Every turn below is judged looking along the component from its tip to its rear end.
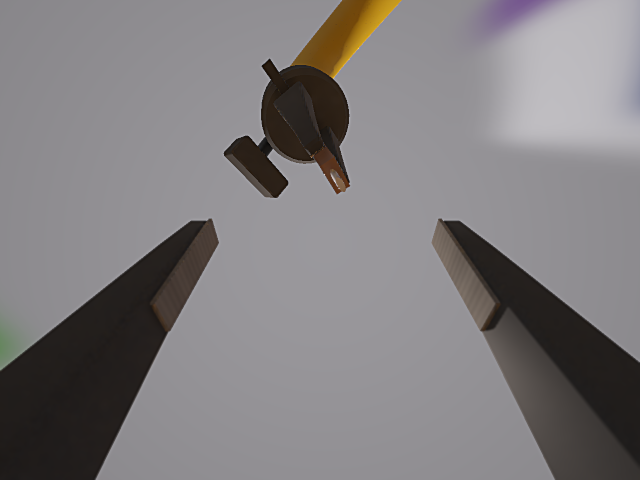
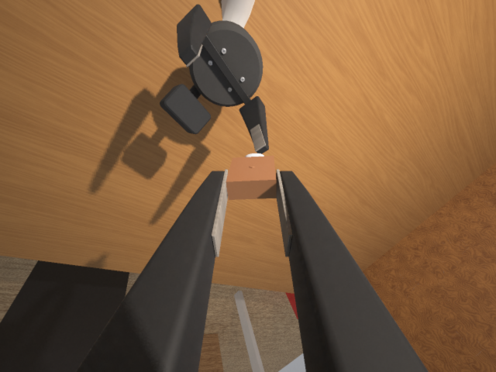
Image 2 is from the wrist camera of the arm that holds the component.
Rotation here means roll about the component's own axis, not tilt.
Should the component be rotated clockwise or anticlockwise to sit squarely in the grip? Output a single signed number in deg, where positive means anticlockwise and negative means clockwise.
5
